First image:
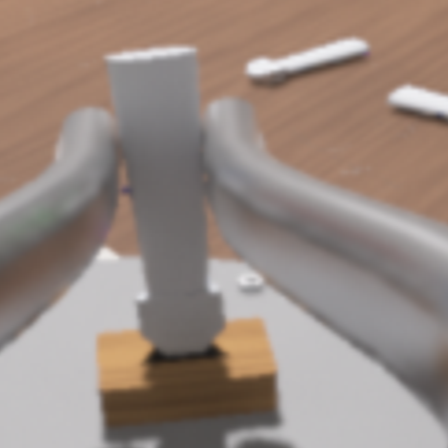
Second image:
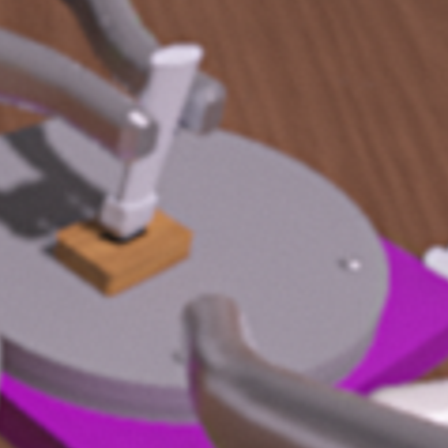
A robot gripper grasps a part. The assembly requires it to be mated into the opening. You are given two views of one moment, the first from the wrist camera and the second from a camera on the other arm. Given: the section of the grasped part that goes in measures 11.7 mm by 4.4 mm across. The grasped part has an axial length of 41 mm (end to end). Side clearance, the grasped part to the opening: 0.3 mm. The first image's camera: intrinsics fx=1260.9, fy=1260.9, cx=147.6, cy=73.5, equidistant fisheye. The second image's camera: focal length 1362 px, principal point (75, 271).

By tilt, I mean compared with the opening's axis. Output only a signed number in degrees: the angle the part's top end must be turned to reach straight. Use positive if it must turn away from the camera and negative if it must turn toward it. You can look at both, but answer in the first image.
-6.5
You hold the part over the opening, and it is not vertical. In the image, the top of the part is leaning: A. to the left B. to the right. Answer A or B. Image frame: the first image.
A
